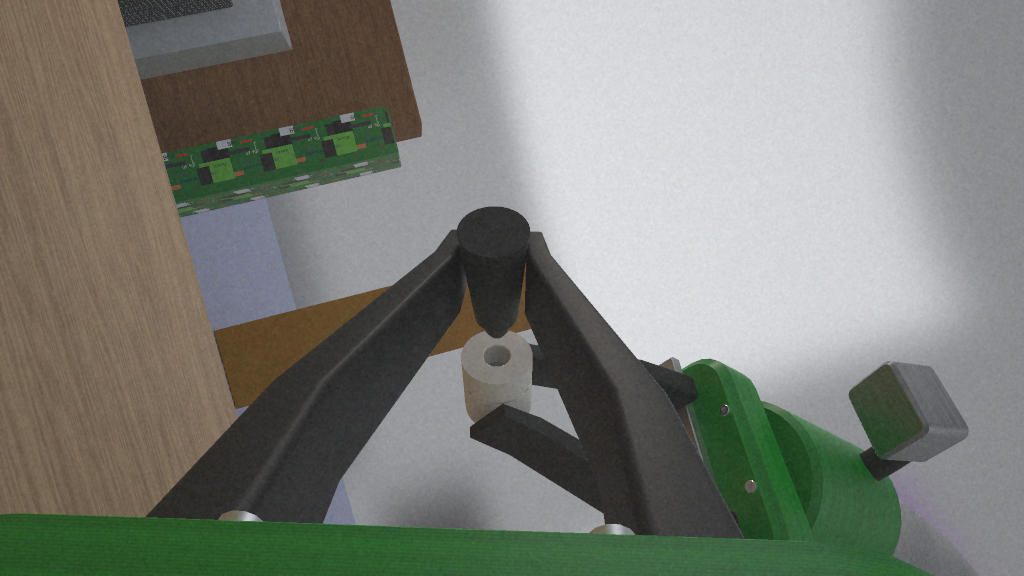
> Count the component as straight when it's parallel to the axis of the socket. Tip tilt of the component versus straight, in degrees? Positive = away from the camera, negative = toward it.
+5°
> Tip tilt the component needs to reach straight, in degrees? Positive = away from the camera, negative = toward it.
-5°
